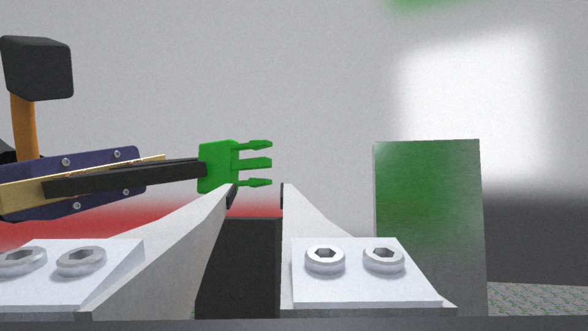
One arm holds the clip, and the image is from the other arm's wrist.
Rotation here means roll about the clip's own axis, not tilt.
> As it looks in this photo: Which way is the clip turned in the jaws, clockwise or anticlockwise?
Clockwise
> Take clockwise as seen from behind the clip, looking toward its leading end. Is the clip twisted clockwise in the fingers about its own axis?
No
